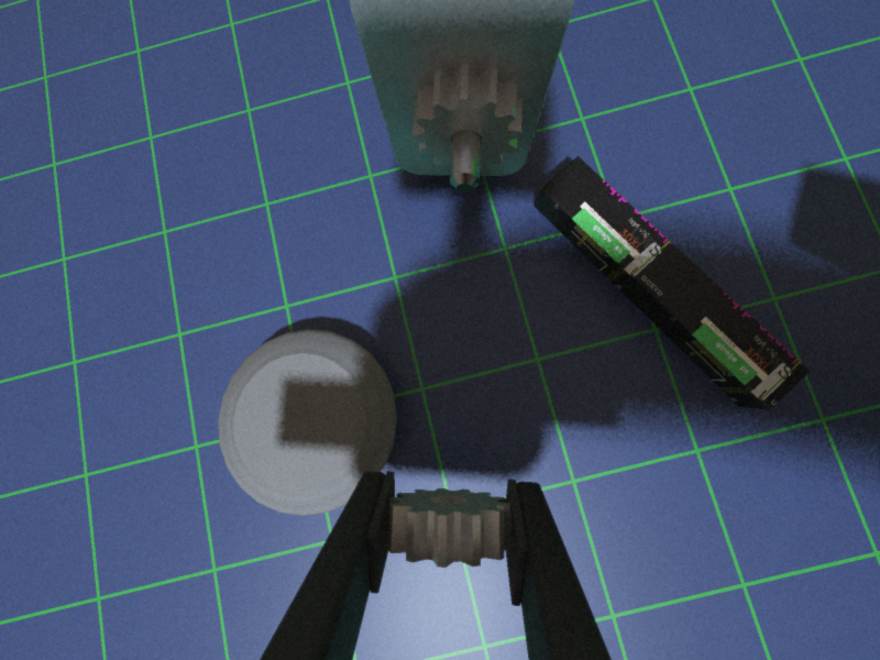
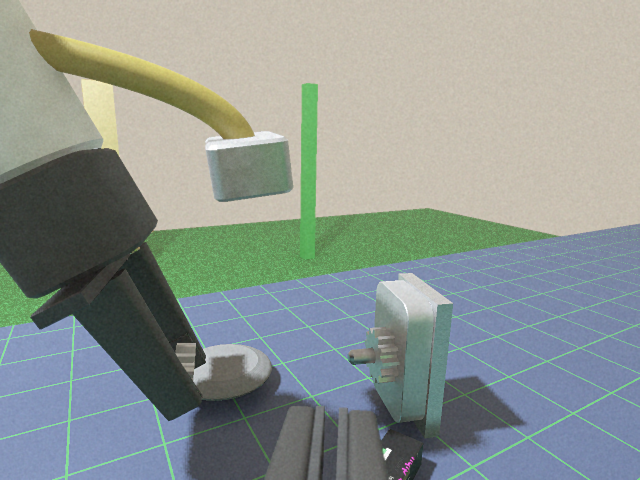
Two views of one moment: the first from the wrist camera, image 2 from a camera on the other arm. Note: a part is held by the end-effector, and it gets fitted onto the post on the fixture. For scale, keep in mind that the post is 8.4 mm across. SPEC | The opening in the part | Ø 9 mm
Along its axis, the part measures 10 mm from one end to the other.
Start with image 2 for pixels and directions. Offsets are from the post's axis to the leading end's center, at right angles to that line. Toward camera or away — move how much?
0.9 mm toward the camera.
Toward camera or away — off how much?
0.9 mm away from the camera.
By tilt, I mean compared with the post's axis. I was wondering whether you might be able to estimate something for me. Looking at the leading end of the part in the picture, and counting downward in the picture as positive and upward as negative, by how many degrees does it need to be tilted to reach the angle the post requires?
-4.6°
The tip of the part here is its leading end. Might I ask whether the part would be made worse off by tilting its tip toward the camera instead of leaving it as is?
No
